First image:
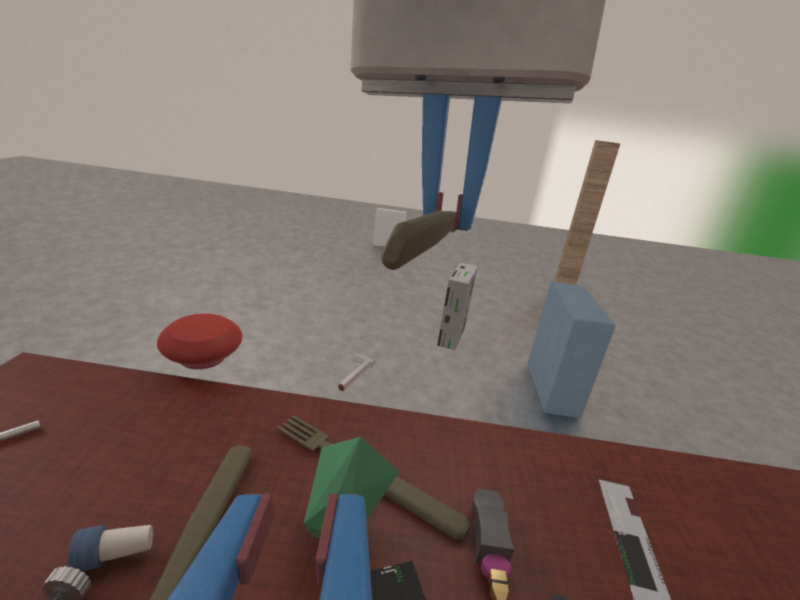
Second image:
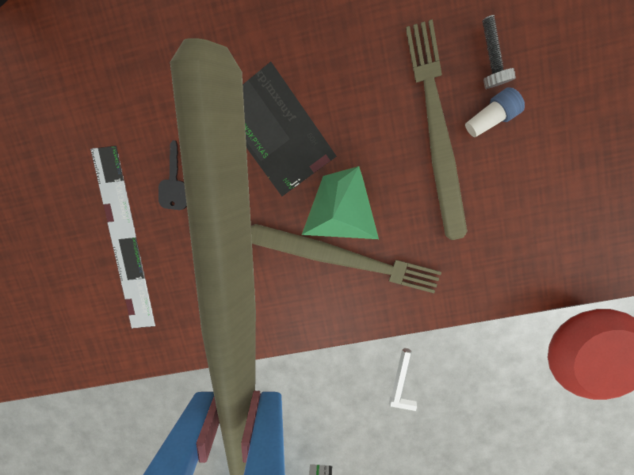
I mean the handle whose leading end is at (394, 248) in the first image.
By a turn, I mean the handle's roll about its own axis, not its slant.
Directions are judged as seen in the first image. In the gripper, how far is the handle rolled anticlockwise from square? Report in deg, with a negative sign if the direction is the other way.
-21.7
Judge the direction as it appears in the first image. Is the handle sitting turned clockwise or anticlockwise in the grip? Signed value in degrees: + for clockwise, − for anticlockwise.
21.7
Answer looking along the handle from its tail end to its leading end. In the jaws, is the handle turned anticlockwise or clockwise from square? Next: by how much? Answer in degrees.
Anticlockwise, 21.7 deg
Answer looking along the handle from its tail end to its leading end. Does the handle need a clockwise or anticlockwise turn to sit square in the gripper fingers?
Clockwise
